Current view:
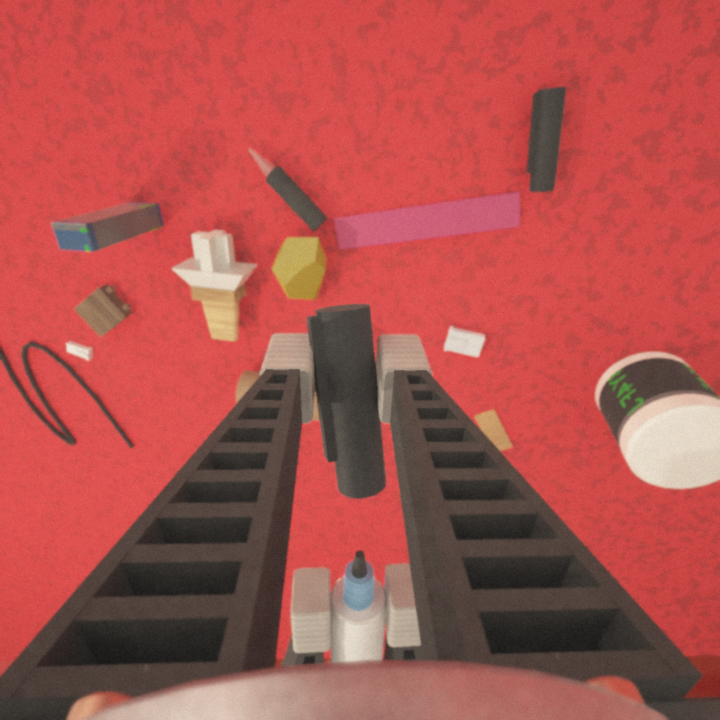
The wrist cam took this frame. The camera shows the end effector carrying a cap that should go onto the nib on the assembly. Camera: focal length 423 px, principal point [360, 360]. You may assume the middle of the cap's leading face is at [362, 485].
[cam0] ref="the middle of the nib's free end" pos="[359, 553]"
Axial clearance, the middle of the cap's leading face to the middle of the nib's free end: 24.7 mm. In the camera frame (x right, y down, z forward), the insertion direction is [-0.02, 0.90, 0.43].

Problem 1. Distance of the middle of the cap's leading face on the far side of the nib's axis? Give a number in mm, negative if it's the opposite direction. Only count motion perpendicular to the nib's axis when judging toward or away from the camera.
1.4
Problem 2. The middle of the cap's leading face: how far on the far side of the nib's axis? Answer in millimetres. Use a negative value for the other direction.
1.4
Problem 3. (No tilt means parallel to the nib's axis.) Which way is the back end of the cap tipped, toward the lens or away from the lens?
Away from the lens
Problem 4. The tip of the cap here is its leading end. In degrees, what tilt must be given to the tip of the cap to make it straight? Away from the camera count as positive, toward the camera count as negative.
+11°
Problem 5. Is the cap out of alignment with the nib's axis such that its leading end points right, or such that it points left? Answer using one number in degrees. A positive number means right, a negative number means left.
7
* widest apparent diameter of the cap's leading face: 49 px
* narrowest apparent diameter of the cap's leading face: 26 px
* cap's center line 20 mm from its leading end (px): [354, 417]
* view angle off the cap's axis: 60°
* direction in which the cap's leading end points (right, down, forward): [0.10, 0.97, 0.24]
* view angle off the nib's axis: 40°
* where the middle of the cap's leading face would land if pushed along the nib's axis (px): [359, 549]
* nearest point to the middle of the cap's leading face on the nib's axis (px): [362, 489]
